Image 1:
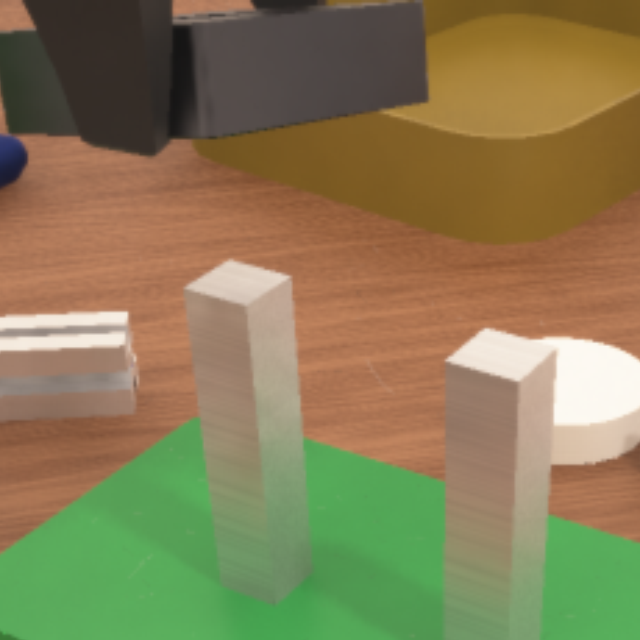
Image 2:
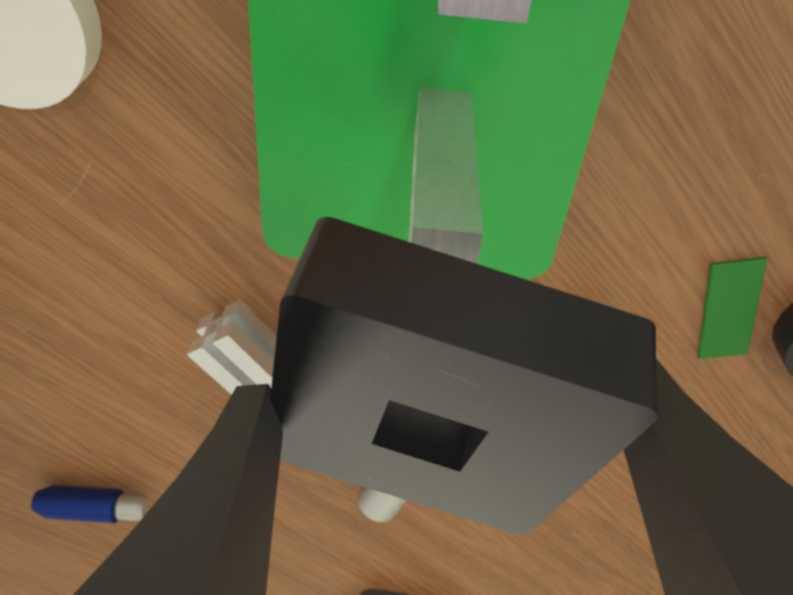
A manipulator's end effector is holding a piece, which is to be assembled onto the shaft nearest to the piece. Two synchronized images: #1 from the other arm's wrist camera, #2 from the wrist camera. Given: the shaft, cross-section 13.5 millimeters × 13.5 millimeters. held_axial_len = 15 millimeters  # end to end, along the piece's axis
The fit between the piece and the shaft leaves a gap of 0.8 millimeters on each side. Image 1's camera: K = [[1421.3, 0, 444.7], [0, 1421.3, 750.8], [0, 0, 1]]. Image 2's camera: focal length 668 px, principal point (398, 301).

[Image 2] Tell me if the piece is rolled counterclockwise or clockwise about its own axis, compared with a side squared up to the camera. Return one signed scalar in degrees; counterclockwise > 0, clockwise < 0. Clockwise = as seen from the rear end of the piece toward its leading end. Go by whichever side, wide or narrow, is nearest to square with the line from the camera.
-8
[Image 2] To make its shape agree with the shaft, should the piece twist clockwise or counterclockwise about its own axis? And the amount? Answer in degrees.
counterclockwise, 8°
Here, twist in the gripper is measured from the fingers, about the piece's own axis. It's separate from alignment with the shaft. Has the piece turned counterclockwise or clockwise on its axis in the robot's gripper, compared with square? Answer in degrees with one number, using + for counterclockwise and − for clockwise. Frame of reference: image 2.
-18
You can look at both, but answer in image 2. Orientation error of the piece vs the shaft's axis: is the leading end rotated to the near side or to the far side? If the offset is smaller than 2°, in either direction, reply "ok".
near side
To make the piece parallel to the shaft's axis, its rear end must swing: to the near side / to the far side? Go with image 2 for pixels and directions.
near side
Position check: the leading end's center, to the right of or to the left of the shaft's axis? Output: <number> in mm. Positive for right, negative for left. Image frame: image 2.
0
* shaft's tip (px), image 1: (237, 282)
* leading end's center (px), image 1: (220, 117)
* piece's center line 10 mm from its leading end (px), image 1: (212, 49)
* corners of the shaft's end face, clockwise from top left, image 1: (183, 288), (229, 259), (291, 276), (246, 305)
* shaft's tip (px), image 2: (443, 258)
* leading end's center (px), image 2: (444, 360)
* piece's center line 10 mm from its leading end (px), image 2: (432, 411)
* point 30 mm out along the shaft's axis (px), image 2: (444, 369)
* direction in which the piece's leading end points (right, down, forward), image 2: [0.23, -0.75, 0.62]
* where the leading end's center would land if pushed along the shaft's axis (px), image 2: (443, 258)
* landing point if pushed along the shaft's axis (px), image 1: (237, 282)
